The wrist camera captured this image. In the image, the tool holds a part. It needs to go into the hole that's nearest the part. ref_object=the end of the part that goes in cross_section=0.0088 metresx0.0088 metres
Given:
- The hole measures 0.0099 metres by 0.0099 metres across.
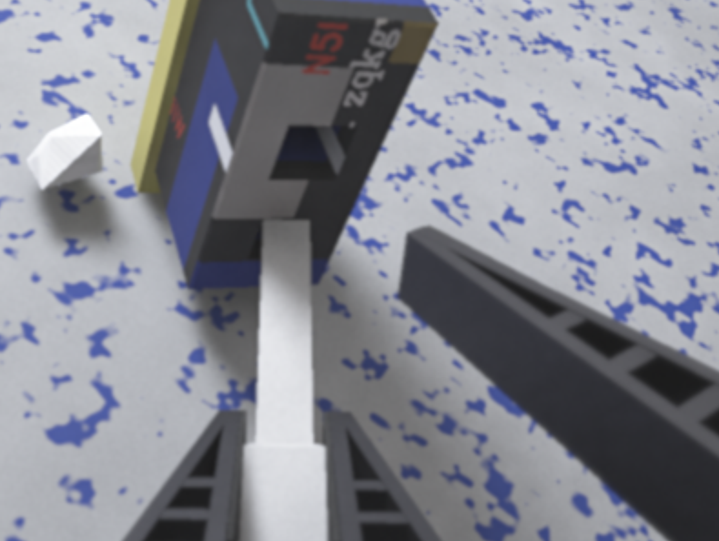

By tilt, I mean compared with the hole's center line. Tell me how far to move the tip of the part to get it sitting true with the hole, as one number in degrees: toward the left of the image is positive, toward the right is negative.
15°
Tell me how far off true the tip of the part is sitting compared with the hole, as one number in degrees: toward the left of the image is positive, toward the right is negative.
-15°
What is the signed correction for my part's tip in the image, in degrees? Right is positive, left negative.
-15°
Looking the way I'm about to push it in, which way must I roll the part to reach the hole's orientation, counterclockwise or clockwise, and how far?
Clockwise, 16°.
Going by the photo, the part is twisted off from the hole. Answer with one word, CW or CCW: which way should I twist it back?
CW
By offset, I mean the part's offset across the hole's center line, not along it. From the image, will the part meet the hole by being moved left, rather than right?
Yes
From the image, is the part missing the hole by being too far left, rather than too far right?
No
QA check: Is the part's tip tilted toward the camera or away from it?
The tip is tilted 9° away from the camera.
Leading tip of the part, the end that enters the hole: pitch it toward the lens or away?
Toward the lens
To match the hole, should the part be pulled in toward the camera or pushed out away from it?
Pushed out
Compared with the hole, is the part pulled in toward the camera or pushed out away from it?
Pulled in
